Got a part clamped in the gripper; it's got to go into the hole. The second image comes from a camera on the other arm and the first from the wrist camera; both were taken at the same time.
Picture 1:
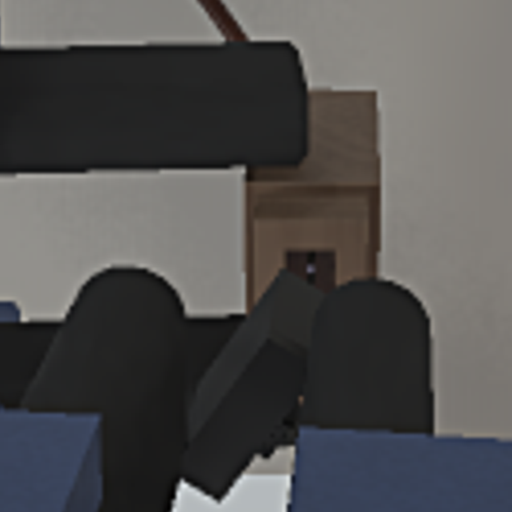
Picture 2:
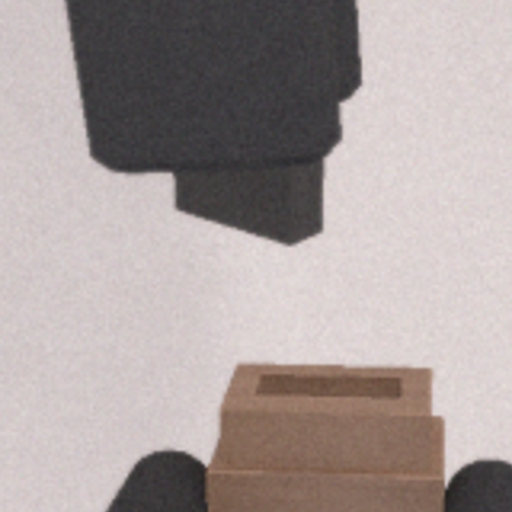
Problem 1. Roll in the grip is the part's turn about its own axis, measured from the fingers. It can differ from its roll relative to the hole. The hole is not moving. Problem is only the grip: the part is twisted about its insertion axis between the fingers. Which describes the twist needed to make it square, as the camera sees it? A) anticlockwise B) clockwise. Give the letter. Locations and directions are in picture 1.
A

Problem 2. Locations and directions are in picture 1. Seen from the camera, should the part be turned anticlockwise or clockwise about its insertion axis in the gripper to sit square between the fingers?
Anticlockwise

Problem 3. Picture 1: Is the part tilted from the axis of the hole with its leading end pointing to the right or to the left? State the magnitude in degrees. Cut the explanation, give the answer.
right, 3°

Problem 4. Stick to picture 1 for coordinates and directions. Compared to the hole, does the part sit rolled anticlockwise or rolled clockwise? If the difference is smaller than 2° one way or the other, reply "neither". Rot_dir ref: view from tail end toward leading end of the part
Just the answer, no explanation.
clockwise

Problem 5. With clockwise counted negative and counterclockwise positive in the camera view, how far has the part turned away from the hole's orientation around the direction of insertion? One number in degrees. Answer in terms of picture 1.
-33°

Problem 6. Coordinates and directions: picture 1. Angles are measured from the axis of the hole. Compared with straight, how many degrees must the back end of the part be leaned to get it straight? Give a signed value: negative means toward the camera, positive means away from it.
-2°

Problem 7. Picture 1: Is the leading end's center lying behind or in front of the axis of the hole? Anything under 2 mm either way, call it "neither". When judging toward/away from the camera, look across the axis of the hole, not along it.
in front

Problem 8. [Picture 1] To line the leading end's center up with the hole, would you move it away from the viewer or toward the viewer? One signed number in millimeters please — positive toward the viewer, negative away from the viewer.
-7.4
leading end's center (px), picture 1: (262, 337)
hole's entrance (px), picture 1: (310, 316)
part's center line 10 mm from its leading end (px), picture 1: (249, 393)
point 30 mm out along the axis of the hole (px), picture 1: (302, 465)
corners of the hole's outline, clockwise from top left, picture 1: (285, 249), (335, 250), (334, 381), (285, 380)
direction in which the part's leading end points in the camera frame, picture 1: [0.13, -0.40, 0.91]
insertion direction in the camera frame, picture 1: [0.07, -0.37, 0.93]
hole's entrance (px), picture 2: (329, 386)
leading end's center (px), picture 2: (247, 222)
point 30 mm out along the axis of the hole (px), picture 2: (325, 115)
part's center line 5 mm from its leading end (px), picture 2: (247, 175)
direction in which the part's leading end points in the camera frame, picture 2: [-0.03, 0.89, 0.46]
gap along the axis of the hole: 19.9 mm
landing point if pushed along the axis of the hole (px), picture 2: (254, 400)
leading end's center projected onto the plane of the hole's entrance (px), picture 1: (271, 251)

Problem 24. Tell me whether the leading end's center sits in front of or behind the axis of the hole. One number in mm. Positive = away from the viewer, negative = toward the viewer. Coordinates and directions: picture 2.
-3.2

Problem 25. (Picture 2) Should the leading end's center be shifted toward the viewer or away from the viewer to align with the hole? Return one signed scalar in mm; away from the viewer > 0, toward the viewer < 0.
3.2
